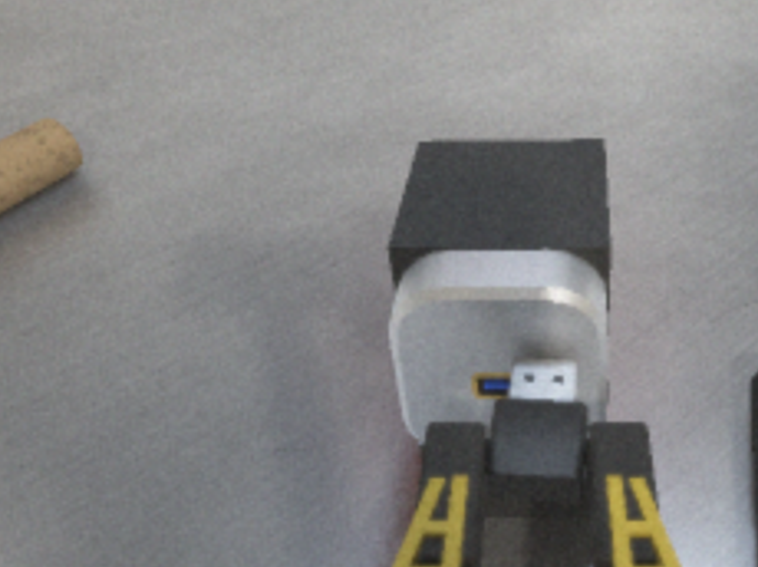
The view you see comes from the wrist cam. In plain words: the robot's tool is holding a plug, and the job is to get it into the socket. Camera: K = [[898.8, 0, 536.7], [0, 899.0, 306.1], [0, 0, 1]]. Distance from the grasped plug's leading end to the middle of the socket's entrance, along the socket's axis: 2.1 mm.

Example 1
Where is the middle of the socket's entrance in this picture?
(508, 386)
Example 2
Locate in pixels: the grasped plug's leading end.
(545, 366)
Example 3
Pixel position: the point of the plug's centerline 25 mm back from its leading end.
(535, 467)
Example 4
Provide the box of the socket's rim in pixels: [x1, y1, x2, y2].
[476, 377, 540, 394]
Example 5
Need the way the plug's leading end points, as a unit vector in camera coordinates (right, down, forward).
[0.07, -0.62, 0.78]
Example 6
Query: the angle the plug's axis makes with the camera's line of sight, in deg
43°
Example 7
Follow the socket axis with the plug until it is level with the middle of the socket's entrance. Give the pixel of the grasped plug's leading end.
(545, 359)
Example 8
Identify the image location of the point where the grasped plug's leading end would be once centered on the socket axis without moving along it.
(507, 393)
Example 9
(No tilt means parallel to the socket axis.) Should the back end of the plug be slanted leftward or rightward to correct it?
It should be slanted rightward.
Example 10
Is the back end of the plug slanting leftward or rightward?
It slants leftward.
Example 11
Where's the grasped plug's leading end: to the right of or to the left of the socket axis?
right
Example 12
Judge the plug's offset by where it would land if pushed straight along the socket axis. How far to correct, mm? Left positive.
6.9 mm
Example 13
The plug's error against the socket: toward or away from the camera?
Toward
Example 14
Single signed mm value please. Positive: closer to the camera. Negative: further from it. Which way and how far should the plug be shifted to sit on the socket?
-7.5
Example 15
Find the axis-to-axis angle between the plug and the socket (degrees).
3°
